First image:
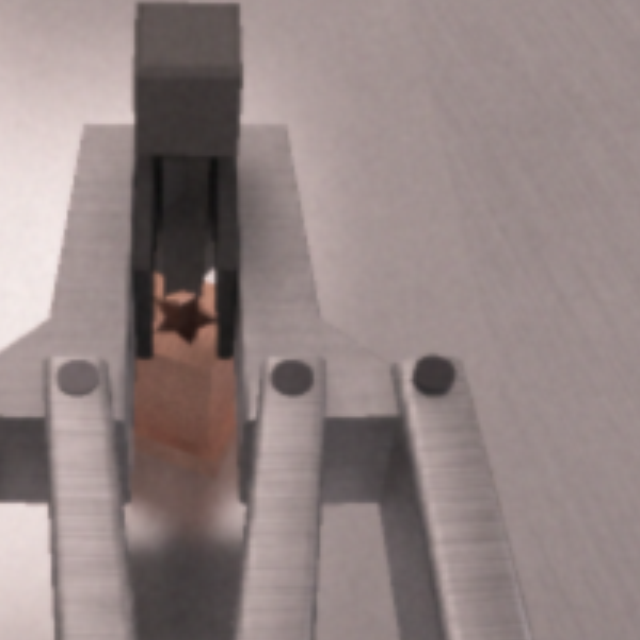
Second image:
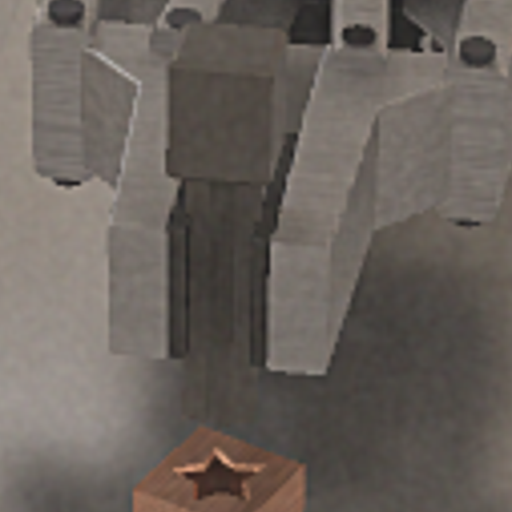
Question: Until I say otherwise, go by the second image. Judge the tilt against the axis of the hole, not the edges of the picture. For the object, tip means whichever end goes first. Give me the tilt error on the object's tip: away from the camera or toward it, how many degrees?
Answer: Toward the camera, 6°

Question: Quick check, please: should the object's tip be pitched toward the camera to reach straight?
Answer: No

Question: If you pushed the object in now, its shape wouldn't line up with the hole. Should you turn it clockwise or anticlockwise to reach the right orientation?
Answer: Turn it clockwise.
